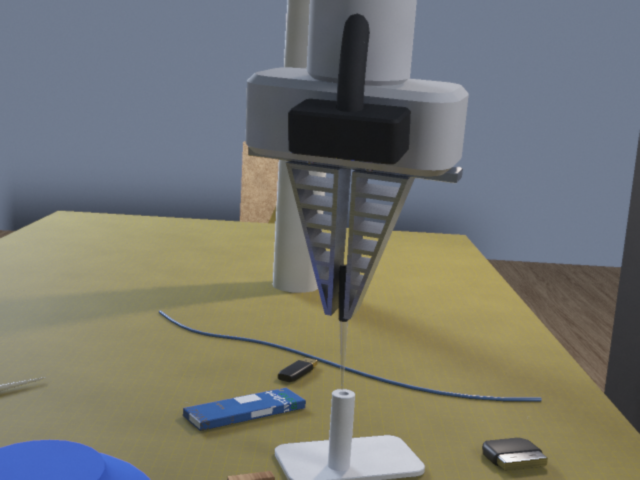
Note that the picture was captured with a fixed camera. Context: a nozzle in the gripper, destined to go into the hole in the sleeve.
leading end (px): [342, 390]
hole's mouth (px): [343, 393]
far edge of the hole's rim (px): [343, 391]
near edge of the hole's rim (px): [343, 395]
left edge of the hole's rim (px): [338, 393]
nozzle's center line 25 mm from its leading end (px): [343, 352]
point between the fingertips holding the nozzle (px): [342, 312]
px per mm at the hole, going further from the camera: 0.6
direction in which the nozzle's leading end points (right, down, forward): [-0.01, 0.98, 0.20]
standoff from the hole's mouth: 4 mm
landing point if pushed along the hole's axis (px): [341, 395]
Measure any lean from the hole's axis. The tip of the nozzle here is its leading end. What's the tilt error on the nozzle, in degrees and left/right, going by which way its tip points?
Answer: 3° right
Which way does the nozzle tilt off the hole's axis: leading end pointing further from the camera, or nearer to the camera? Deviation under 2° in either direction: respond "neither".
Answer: neither
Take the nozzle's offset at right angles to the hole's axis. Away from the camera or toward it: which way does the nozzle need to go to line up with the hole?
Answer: away
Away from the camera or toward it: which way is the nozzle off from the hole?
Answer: toward
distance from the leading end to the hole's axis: 4 mm
